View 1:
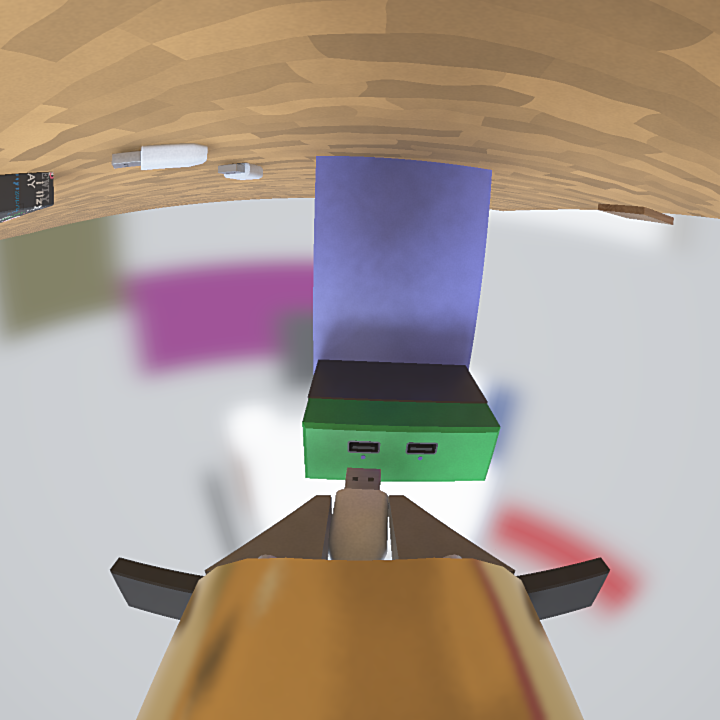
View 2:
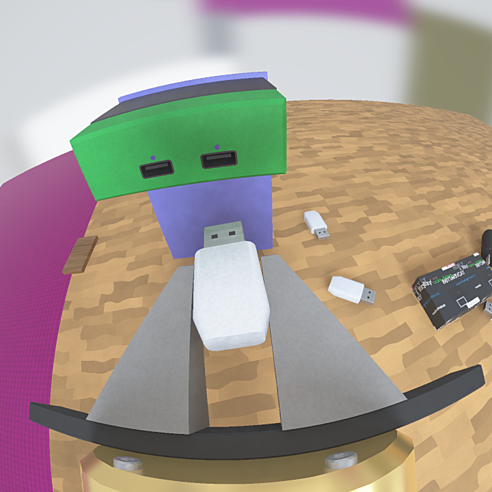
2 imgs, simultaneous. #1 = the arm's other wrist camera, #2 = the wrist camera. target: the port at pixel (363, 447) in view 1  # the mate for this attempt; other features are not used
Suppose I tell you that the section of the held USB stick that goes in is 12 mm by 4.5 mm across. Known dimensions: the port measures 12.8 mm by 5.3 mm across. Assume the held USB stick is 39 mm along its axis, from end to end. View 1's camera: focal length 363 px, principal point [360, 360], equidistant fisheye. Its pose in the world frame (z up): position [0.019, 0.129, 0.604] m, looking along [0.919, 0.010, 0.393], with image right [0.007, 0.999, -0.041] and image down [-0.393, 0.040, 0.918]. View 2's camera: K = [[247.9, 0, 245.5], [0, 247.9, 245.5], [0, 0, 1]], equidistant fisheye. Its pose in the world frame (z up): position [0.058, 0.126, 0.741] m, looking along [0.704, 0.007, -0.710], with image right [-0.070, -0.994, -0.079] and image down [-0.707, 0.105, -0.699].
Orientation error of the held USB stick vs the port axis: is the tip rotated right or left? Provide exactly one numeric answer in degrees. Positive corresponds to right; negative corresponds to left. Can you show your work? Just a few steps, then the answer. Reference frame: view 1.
Tip at [364, 472]
30 mm back along its center line: [358, 541]
If it were straight, that would be at [364, 538]
The difference has a component of 6.2 px left
At about 3.45 px/mm, that's 6.2 / 3.45 = 1.8 mm
Its tail end leans asin(1.8 / 30) = 3° that way, so its tip points right
=> +3

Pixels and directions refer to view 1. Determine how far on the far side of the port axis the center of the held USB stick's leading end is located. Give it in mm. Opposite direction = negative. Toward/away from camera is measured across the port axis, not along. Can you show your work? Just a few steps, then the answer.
View 1: tip at [364, 472], port at [363, 447]
View 2: tip at [223, 229], port at [219, 159]
Let g be the gap along the axis, d the offset away from view 1's camera, and s the offset to the right in view 1
s ≈ 0.1 mm
In view 1 it looks 9.0 mm out along the axis: 0.6 g + 0.8 d = 9.0
In view 2 it looks 21.8 mm out along the axis: 0.42 g - 0.88 d + 0.21 s = 21.8
Solving: g = 29.3 mm, d = -10.7 mm
=> -10.7

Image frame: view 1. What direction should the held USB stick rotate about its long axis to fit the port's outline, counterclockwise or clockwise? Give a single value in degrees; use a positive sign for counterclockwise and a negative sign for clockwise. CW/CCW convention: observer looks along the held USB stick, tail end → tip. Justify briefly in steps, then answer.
Across its tip, its midline runs from [347, 471] to [381, 472]
Matched to the port, that would run from [347, 471] to [381, 473]
So it's rolled about 2° counterclockwise
=> -2

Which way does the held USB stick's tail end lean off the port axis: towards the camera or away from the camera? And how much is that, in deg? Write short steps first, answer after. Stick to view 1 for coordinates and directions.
Tip at [364, 472]
30 mm back along its center line: [358, 541]
If it were straight, that would be at [364, 538]
The difference has a component of 3.6 px away from the camera
At about 2.06 px/mm, that's 3.6 / 2.06 = 1.7 mm
Its tail end leans asin(1.7 / 30) = 3° that way, so its tip points towards the camera
=> Away, 3 degrees
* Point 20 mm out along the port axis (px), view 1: [363, 477]
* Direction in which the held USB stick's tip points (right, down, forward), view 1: [0.07, -0.45, 0.89]
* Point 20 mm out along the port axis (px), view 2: [217, 185]
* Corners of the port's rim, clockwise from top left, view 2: [201, 155], [234, 151], [236, 163], [203, 167]
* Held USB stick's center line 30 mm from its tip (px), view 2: [231, 307]
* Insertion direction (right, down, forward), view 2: [-0.07, -0.71, 0.70]
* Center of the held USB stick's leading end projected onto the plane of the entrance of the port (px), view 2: [223, 182]
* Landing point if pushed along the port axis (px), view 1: [363, 426]

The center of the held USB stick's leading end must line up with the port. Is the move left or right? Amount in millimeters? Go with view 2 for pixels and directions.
Left, 2.1 mm

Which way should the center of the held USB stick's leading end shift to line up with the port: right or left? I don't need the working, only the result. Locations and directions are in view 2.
Left
